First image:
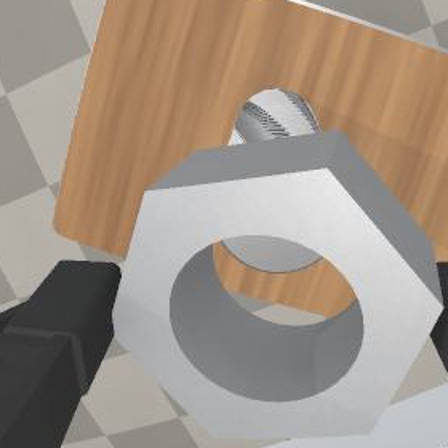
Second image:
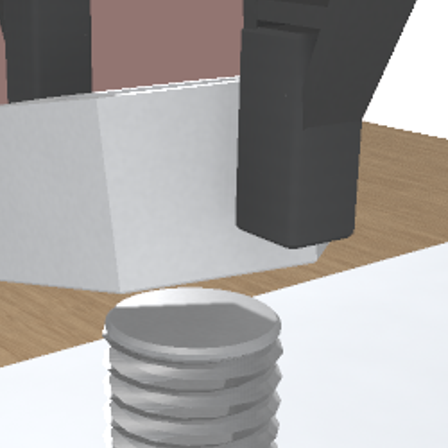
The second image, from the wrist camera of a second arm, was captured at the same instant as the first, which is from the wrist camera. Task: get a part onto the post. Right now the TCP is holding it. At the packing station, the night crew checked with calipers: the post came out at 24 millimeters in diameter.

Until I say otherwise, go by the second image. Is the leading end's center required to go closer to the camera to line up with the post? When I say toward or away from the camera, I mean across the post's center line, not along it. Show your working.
The second image: leading end at [175, 253], post at [193, 315]
The first image: leading end at [289, 258], post at [279, 214]
Let g be the gap along the axis, d the offset away from the second image's camera, and s the offset to the right in the second image
s ≈ -2.3 mm
In the second image it looks 7.7 mm out along the axis: 0.93 g + 0.36 d = 7.7
In the first image it looks 1.4 mm across the axis (right is positive): -0.8 d + 0.6 s = 1.4
Solving: g = 9.6 mm, d = -3.5 mm
Answer: No
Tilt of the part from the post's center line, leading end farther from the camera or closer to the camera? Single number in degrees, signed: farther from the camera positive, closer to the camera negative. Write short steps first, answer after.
If it were straight, the part would be seen about 72° from end-on
It's seen about 80° from end-on
Its tail end leans 80 - 72 = 8° farther from the camera, so its leading end points closer to the camera
Answer: -8
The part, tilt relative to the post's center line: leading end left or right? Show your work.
Leading end at [175, 253]
20 mm back along its center line: [157, 91]
If it were straight, that would be at [177, 92]
The difference has a component of 20.5 px left
At about 8.4 px/mm, that's 20.5 / 8.4 = 2.4 mm
Its tail end leans asin(2.4 / 20) = 7° that way, so its leading end points right
Answer: Right
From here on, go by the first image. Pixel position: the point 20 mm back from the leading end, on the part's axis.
[264, 323]
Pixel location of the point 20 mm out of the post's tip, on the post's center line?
[280, 263]
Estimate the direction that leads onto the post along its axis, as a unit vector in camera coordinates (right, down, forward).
[0.00, -0.17, 0.99]
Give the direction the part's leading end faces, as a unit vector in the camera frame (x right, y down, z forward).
[0.18, -0.19, 0.97]
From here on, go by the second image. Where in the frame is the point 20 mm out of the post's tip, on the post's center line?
[195, 165]
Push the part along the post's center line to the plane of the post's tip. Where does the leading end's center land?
[175, 325]
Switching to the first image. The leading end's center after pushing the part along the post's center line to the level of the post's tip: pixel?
[287, 235]
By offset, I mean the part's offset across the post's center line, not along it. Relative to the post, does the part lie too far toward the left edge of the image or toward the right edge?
It lies too far toward the right edge.
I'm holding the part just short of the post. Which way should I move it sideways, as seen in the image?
Left.
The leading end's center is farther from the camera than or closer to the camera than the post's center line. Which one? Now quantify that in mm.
Farther, 4.0 mm
